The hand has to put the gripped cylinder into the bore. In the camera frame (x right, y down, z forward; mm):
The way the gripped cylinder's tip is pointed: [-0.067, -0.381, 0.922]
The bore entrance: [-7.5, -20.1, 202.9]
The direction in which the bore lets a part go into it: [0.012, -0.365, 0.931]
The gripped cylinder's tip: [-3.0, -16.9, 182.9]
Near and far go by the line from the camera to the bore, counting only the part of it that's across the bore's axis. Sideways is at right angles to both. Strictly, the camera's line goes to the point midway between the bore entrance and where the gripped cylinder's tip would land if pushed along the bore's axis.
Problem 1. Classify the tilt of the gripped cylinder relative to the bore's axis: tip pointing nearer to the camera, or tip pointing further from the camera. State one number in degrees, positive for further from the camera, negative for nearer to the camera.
0

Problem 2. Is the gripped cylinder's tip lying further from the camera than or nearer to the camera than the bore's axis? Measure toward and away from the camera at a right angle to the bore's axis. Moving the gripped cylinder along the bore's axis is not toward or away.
nearer

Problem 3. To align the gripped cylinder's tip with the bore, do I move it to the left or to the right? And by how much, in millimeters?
left, 4.2 mm

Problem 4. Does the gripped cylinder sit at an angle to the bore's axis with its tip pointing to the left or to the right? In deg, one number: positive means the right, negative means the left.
-5
